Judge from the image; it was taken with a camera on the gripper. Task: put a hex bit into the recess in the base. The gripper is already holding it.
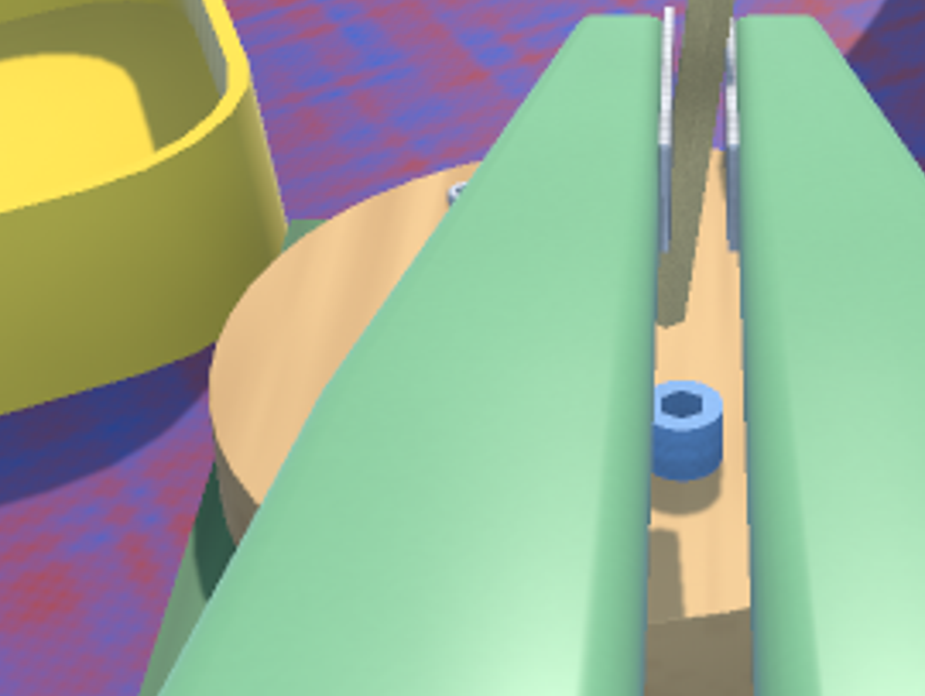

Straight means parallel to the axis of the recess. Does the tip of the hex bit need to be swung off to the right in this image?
Yes.
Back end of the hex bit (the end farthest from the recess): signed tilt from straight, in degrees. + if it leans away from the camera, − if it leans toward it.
-17°
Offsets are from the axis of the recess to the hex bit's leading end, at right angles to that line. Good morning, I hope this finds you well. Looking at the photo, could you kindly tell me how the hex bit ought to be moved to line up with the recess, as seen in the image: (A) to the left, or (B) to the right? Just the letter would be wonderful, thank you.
B
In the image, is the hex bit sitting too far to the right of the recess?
No
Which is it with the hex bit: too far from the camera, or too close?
Too far from the camera, 1.4 mm.
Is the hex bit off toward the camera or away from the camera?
away from the camera
